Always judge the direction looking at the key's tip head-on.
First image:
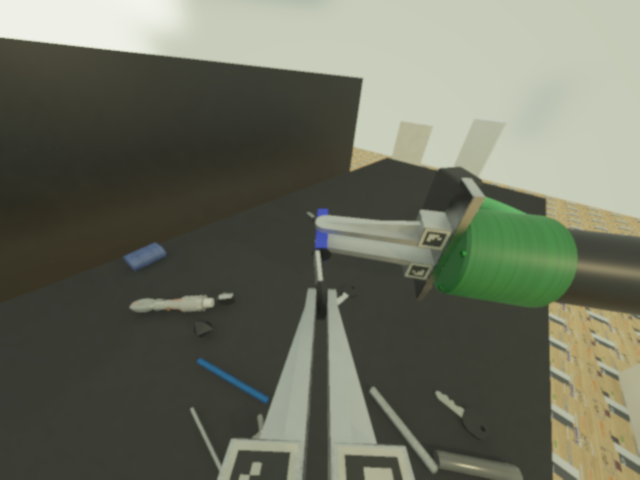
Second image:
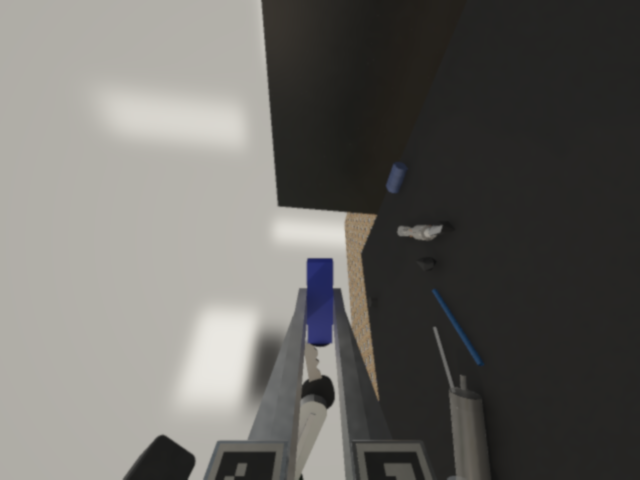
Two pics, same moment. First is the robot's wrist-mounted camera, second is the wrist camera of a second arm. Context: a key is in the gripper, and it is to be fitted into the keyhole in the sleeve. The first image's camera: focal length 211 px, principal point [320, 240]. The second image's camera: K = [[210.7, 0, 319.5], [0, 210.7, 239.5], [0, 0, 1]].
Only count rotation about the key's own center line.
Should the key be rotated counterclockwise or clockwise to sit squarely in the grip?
Clockwise
